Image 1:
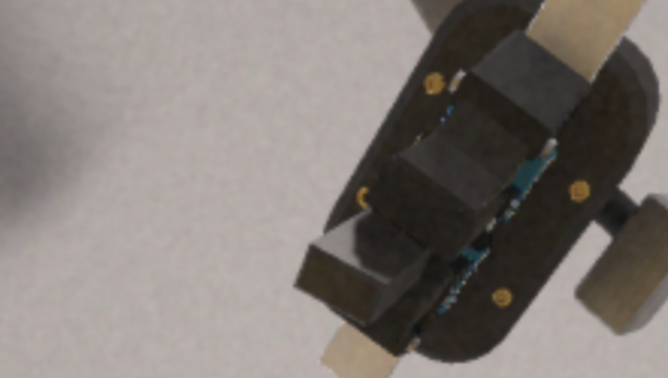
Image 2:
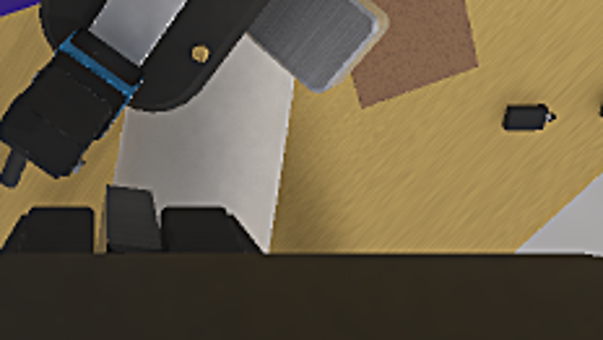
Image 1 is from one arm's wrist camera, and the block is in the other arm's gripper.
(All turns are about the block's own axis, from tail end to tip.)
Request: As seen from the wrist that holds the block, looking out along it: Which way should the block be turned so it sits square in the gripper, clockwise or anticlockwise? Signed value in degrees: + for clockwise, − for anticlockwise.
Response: -8

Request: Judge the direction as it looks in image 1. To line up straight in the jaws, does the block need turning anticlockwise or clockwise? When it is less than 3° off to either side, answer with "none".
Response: Clockwise
